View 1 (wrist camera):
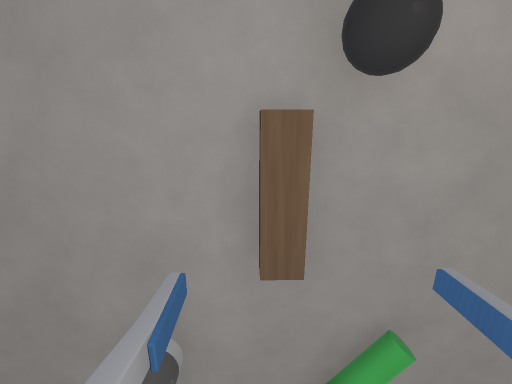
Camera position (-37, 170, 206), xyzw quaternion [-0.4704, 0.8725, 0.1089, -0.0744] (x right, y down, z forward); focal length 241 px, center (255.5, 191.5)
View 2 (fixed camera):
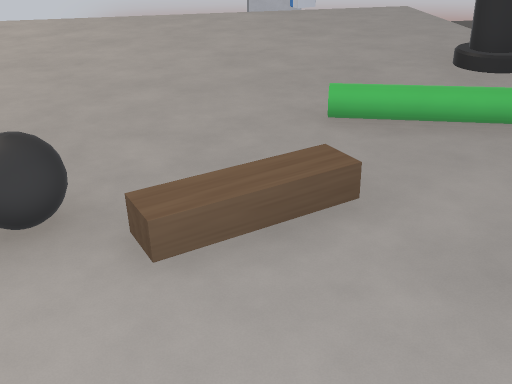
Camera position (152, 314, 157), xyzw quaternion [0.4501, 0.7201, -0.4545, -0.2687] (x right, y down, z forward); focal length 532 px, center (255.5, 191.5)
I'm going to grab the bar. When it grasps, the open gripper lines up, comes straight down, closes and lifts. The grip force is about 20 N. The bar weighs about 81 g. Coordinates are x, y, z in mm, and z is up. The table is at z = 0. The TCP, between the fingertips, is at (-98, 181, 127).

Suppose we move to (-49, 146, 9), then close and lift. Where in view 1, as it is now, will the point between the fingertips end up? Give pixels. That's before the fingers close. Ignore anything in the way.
(282, 123)

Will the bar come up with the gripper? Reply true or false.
true
